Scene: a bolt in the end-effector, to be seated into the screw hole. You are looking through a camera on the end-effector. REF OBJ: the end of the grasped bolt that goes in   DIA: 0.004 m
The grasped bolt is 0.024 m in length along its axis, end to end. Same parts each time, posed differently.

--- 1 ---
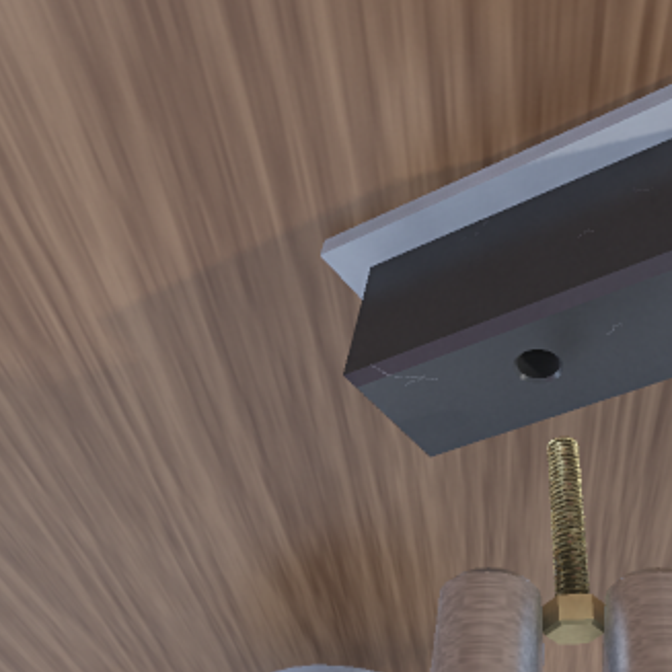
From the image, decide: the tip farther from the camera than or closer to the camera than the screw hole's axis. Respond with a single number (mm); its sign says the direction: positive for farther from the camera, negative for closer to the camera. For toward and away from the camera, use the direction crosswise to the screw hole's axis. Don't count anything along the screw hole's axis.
5.6
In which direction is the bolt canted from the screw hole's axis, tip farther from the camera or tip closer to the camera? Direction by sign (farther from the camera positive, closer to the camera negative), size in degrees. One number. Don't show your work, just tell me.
-4
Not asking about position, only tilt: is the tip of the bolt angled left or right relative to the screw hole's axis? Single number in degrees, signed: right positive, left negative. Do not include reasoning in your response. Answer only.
-4

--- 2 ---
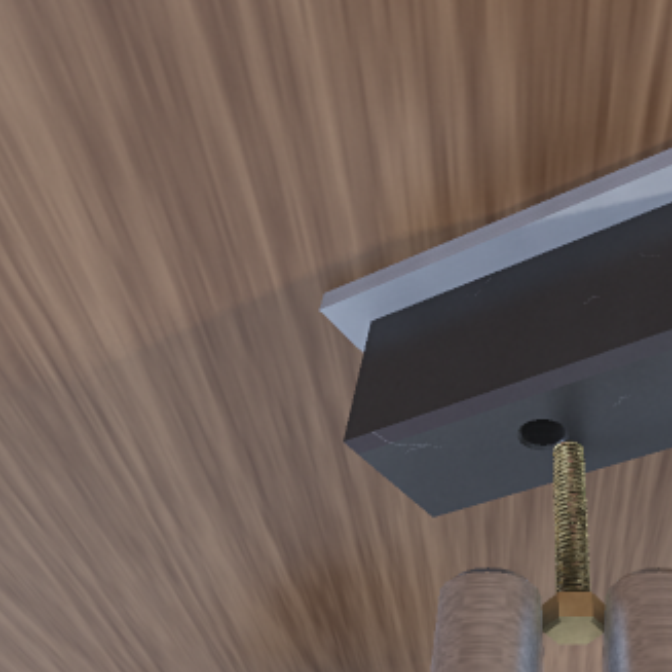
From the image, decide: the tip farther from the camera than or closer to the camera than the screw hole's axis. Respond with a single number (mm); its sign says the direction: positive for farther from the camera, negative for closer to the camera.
2.6
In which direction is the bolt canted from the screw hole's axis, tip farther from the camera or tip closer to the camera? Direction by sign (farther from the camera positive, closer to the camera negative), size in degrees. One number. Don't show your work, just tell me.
0
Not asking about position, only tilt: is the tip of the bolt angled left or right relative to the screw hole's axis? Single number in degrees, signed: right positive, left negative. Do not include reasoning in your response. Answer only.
-2

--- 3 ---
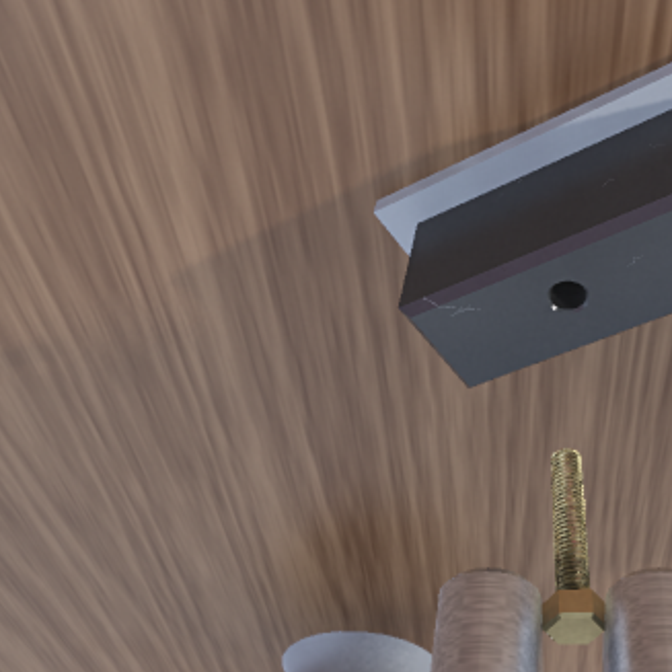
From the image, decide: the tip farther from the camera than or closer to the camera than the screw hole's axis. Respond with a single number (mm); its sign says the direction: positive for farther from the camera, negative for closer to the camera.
4.2
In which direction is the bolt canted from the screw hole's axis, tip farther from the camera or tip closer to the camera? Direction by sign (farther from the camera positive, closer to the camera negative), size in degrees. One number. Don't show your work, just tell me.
2
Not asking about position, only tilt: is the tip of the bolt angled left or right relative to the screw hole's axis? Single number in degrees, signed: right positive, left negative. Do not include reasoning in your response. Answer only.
-3

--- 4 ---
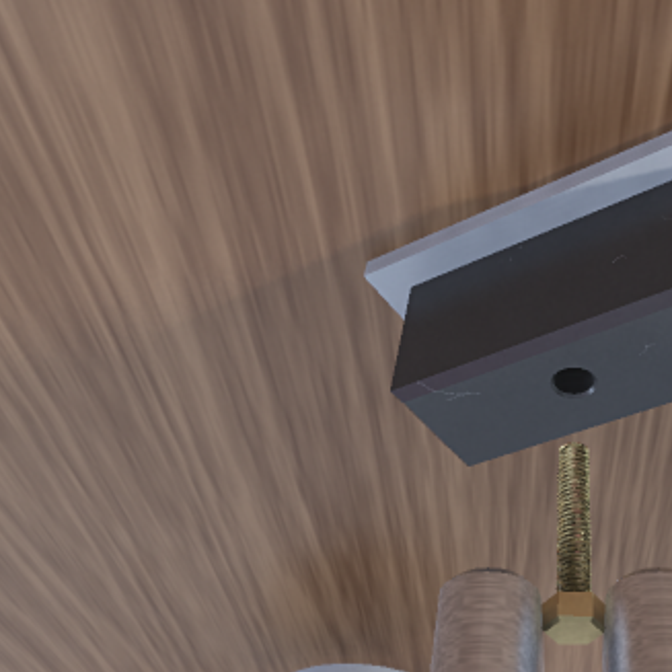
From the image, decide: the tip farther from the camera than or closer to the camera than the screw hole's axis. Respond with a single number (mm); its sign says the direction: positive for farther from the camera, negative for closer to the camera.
0.0
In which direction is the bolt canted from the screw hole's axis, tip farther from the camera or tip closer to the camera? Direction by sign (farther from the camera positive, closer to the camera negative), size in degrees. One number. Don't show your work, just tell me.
0
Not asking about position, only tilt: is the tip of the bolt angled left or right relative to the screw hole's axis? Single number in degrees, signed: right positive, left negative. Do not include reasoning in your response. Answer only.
0

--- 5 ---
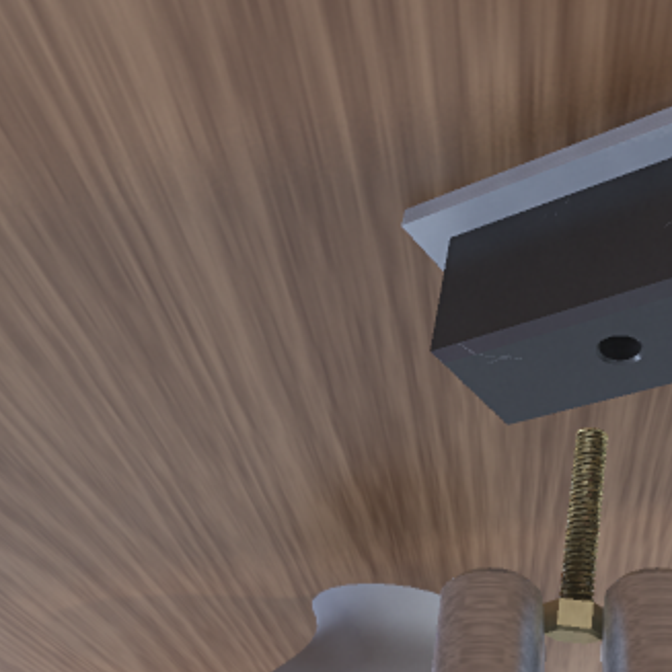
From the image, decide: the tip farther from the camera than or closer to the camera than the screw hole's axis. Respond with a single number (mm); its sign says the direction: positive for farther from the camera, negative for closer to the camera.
-0.1
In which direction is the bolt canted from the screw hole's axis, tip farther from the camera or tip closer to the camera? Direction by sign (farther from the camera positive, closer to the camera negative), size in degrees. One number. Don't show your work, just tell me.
-6
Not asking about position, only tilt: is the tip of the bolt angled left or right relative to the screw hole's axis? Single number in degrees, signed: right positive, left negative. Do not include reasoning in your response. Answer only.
4
